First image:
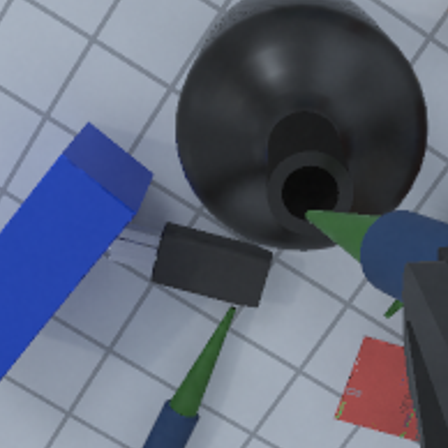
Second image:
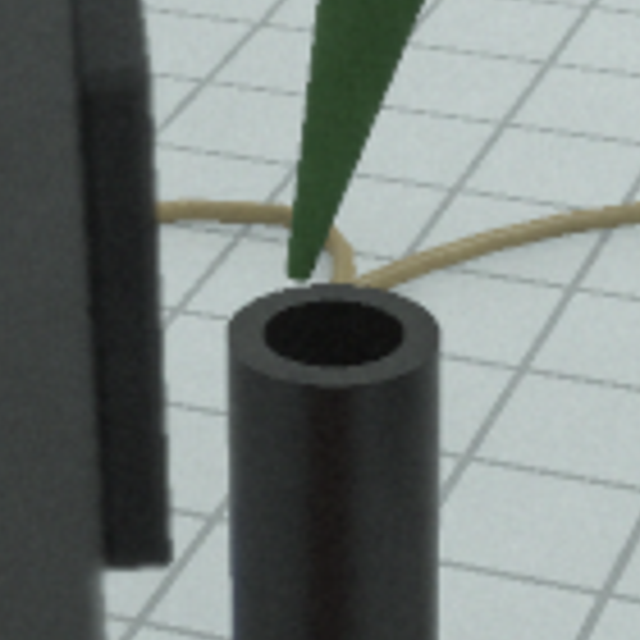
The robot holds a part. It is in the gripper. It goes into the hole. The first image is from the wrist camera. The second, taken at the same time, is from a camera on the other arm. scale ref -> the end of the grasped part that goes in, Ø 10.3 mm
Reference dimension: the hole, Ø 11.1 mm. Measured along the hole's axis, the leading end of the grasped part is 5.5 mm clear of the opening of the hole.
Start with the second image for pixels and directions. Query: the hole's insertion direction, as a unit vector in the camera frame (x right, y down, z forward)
[0.03, 0.92, 0.38]
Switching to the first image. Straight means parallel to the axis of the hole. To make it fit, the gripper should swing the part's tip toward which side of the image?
Right
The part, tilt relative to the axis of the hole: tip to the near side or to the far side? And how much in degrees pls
5° to the far side
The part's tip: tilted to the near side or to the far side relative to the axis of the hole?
Far side
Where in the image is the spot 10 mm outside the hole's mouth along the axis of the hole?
(312, 207)
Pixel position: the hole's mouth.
(310, 193)
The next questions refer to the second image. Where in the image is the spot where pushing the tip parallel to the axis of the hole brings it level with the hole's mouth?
(299, 337)
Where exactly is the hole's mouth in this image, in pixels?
(333, 333)
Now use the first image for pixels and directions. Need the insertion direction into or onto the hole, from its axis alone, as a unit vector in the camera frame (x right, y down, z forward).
[-0.03, -0.36, 0.93]
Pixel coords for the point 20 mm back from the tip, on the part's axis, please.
(349, 231)
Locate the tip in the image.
(311, 215)
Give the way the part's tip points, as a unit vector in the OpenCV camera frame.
[-0.32, -0.22, 0.92]
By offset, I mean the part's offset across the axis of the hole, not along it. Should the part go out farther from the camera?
No
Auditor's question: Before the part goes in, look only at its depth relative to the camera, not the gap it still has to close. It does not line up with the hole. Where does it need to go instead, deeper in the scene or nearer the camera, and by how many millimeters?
Nearer the camera, 2.7 mm
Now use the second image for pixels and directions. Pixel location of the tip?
(298, 273)
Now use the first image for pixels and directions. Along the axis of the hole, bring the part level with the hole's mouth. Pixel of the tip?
(310, 207)
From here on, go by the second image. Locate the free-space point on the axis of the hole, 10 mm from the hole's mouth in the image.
(332, 217)
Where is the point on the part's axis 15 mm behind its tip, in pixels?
(336, 125)
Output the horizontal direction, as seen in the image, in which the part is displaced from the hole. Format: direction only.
left
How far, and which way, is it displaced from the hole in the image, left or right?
2.7 mm left
